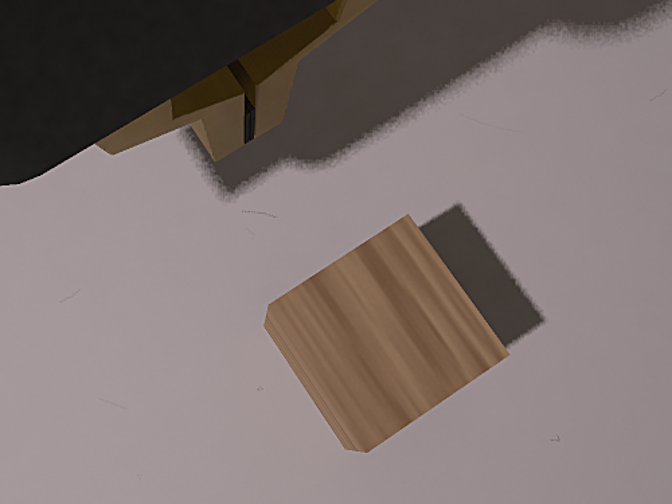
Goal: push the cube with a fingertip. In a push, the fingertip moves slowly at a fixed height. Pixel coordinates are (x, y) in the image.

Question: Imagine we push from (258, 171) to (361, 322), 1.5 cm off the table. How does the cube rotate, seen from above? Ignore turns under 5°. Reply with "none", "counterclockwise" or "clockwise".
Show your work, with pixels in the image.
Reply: In the image, it goes mostly down.
The center of mass is at (374, 339).
The push's line passes through the center of mass.
Pushing down, through the center of mass, slides it with almost no turn.
Answer: none
